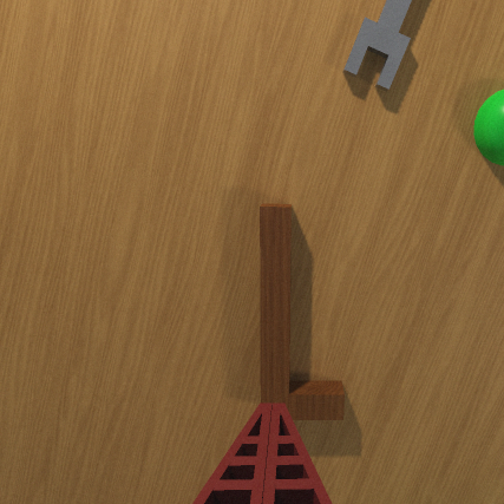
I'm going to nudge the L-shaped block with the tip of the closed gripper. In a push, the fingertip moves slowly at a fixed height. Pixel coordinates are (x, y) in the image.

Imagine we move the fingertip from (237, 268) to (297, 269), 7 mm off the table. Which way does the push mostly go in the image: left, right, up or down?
right

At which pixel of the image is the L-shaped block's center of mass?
(284, 332)

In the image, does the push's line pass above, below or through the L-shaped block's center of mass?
Above it

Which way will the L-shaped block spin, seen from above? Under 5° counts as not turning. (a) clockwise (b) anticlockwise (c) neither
a
